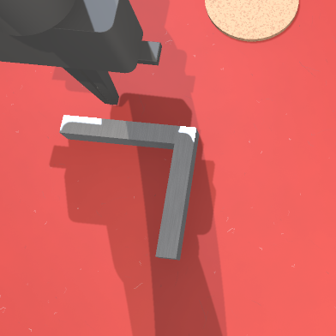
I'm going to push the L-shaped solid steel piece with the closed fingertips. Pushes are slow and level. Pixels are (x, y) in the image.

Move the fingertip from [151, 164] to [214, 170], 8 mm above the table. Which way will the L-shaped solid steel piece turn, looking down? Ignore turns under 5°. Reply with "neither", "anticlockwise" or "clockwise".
neither
